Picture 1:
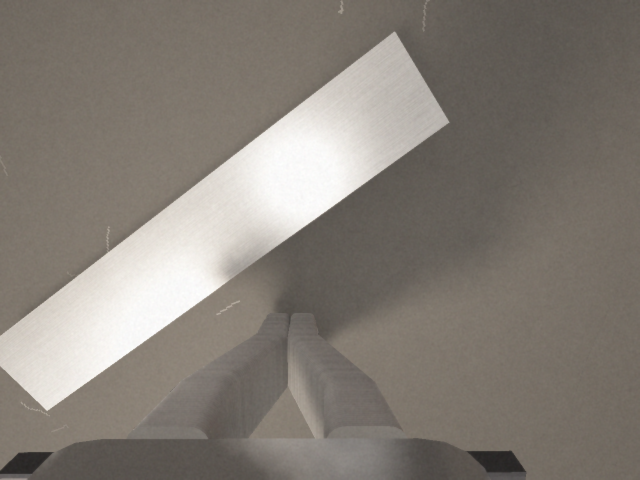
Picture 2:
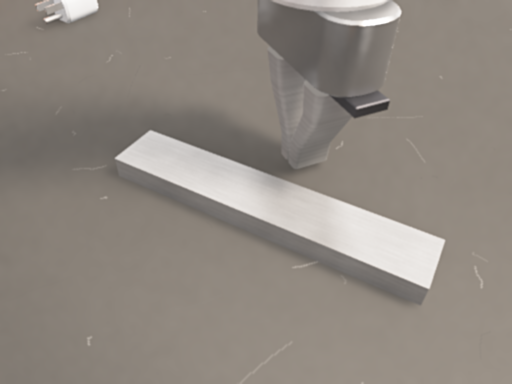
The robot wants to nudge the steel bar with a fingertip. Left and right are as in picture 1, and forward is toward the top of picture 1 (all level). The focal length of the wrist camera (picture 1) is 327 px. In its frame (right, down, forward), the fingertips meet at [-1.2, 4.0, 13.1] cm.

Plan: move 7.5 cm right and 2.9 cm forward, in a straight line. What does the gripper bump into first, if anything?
Nothing
